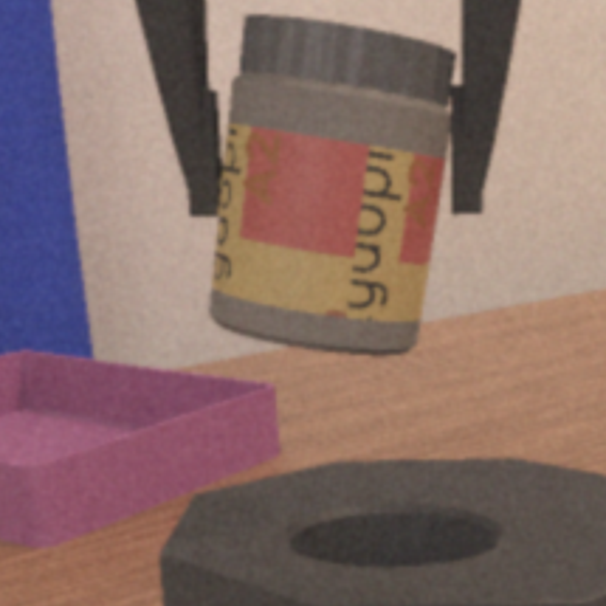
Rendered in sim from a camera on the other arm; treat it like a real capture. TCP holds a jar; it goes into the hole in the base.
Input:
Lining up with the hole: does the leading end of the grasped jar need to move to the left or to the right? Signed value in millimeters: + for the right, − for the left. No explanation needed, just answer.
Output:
19
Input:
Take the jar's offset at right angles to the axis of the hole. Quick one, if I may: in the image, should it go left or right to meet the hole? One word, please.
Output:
right
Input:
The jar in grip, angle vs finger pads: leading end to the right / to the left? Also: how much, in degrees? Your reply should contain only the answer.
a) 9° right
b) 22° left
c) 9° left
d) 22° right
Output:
c
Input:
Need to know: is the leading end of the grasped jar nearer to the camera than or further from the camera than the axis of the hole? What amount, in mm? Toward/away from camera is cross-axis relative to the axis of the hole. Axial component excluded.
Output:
Can't tell exactly from this view: somewhere between 9 mm further and 21 mm further. I'd look again from closer, or from another side.
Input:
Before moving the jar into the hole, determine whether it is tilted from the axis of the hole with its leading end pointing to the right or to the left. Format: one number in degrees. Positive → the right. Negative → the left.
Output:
-9
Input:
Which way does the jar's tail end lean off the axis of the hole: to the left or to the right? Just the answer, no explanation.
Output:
right
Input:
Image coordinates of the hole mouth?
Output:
(393, 532)
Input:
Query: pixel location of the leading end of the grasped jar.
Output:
(313, 335)
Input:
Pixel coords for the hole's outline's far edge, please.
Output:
(390, 505)
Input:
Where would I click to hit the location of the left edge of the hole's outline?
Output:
(288, 535)
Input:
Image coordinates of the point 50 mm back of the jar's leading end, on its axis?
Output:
(339, 128)
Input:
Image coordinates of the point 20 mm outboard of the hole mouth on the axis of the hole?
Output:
(392, 456)
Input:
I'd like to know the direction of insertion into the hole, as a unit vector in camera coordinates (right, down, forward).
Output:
[0.01, 0.95, 0.32]
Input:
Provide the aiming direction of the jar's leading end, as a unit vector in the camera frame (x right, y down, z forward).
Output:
[-0.15, 0.93, 0.32]
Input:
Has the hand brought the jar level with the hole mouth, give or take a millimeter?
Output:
no
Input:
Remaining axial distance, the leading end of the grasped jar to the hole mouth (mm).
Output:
49 mm
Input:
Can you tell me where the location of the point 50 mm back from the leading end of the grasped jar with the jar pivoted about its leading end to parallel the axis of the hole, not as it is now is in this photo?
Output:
(305, 125)
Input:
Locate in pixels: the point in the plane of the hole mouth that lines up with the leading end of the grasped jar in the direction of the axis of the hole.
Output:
(319, 521)
